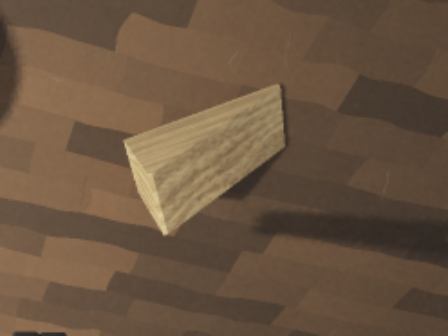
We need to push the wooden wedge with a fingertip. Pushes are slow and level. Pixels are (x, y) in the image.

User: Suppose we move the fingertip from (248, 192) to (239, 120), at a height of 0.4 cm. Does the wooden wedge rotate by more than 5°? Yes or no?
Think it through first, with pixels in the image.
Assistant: In the image, it goes mostly up.
The center of mass is at (192, 160). Projected to the push's height, it's at (183, 152).
The push's line passes right of the center of mass.
Pushing up, right of the center of mass, turns it counterclockwise.
Answer: Yes
